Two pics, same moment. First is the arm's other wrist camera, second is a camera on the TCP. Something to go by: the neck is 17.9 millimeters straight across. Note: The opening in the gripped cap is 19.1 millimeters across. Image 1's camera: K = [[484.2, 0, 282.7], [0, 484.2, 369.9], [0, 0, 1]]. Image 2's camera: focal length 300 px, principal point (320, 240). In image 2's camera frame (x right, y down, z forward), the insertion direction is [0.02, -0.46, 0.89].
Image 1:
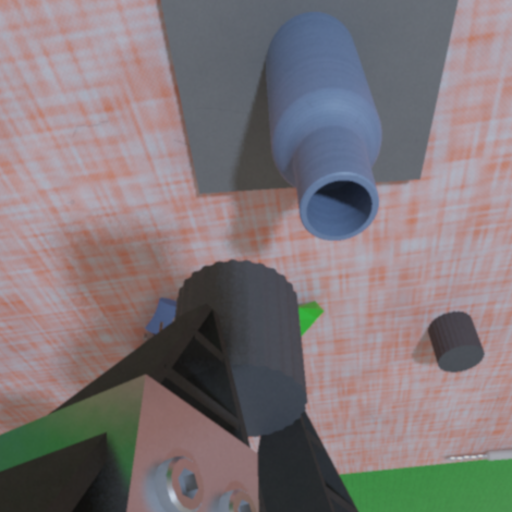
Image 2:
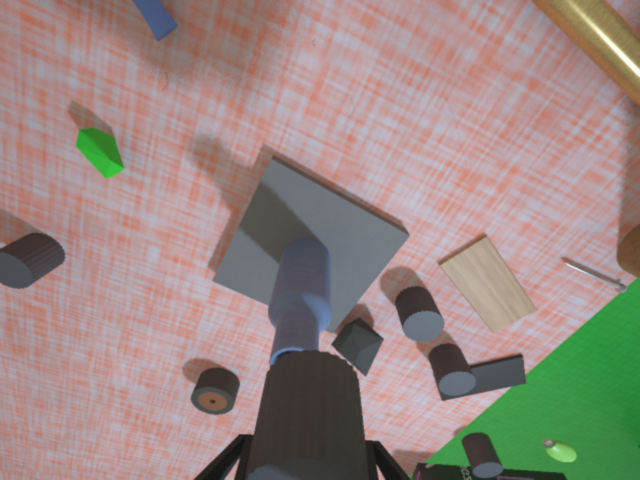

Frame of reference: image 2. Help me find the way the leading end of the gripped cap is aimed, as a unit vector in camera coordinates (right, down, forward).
[0.02, -0.46, 0.89]

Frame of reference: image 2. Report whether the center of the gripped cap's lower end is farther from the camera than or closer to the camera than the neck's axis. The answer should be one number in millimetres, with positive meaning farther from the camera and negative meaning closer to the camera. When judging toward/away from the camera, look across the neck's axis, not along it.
-22

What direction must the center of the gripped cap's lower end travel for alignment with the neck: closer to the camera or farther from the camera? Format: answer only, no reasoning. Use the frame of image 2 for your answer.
Farther

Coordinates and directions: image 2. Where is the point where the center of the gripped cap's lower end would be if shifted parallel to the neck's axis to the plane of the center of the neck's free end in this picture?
(315, 318)

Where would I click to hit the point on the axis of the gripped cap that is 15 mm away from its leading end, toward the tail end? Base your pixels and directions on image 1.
(237, 366)

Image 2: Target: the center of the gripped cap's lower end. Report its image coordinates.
(312, 383)

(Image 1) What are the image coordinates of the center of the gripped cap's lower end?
(238, 305)

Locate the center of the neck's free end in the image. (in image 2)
(293, 364)

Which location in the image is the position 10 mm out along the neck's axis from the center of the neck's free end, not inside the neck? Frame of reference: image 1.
(345, 239)

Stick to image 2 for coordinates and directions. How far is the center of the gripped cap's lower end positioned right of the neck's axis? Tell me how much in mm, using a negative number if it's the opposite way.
+6

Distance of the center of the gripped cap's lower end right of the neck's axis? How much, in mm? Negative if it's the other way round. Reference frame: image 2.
+6

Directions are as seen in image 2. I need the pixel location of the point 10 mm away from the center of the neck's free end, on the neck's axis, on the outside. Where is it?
(290, 389)

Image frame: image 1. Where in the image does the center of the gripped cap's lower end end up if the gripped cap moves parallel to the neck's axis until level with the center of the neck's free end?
(238, 230)

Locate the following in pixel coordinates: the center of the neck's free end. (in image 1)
(339, 209)

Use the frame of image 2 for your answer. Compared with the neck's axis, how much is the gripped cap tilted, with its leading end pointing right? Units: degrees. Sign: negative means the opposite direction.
0

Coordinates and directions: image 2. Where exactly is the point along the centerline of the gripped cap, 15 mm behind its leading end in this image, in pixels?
(308, 445)

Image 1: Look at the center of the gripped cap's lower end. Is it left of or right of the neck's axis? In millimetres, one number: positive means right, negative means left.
-23

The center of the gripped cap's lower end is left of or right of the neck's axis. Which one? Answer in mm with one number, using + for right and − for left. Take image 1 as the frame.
-23
